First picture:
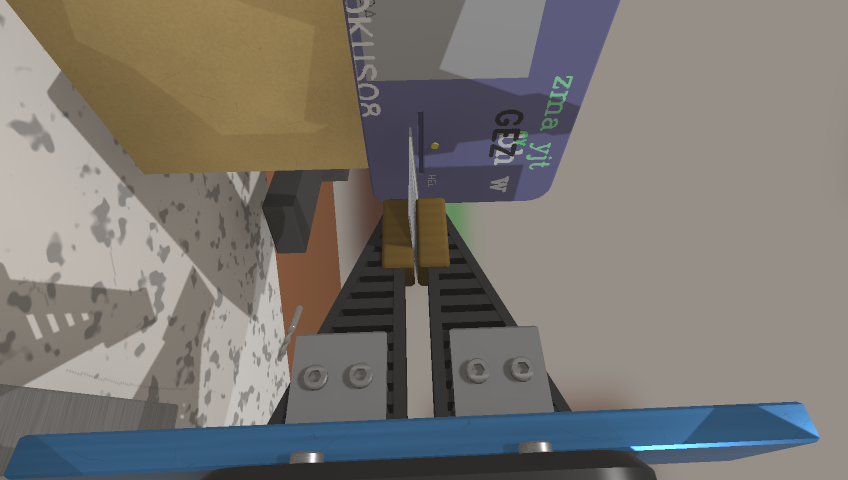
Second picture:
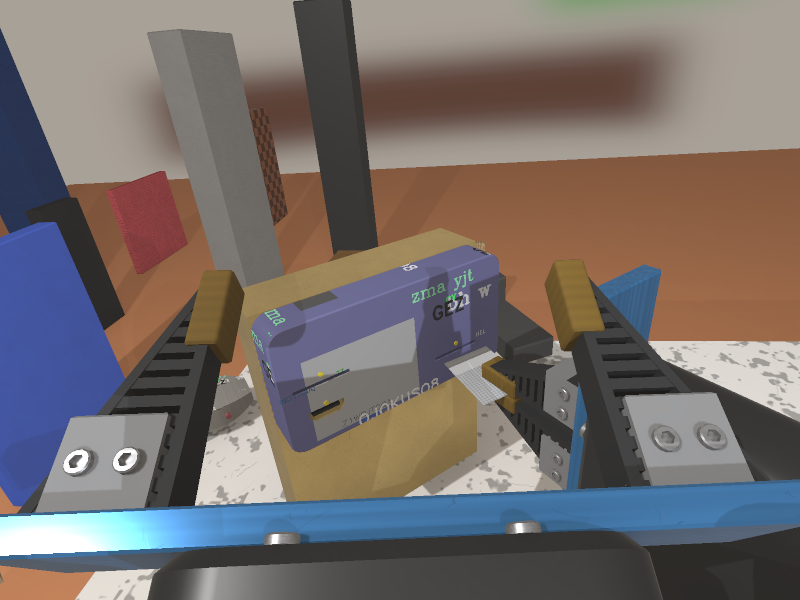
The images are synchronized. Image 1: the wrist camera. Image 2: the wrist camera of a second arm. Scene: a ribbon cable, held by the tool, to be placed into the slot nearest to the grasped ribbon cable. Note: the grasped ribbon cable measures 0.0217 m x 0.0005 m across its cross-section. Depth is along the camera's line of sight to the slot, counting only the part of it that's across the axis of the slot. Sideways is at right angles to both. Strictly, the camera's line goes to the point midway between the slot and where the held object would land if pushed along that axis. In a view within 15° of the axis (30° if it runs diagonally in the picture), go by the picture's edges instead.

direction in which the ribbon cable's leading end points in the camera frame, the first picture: [-0.02, -0.74, 0.67]
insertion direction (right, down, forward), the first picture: [-0.04, -0.83, 0.56]

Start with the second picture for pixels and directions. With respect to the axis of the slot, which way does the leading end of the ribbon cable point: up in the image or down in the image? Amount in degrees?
7° up

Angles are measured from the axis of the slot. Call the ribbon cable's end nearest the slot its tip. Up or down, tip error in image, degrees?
Up 7°
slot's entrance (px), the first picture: (420, 145)
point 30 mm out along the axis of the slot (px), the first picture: (425, 240)
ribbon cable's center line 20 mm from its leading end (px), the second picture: (491, 379)
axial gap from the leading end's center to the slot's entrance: 3.6 mm

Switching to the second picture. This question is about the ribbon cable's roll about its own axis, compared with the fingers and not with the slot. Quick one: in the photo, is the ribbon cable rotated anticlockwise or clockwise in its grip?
It's rotated anticlockwise in its grip.

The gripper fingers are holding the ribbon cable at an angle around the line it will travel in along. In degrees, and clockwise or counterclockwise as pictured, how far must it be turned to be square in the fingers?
4 degrees, clockwise
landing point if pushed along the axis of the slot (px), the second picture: (460, 351)
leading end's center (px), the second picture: (465, 355)
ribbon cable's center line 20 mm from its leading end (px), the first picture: (413, 216)
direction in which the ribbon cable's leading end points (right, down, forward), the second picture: [-0.43, -0.41, 0.80]

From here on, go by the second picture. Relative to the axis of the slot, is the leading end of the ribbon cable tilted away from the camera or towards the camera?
away
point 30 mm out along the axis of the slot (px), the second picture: (504, 382)

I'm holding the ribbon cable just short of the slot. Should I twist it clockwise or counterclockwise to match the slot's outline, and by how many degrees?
Clockwise, 4 degrees.

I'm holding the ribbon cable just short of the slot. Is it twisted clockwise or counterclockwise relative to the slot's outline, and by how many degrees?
Counterclockwise, 4 degrees.
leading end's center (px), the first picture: (414, 162)
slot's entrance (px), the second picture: (456, 349)

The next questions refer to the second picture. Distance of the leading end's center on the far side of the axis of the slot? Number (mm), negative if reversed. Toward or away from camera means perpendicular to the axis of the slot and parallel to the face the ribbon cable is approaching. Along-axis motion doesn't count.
3.0

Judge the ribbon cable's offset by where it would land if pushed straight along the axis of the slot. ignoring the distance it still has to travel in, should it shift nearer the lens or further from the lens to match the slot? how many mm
nearer the lens, 3.0 mm
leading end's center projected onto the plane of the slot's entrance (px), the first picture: (413, 152)

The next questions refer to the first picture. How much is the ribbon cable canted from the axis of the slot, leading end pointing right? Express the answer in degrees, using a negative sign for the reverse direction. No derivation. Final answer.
1
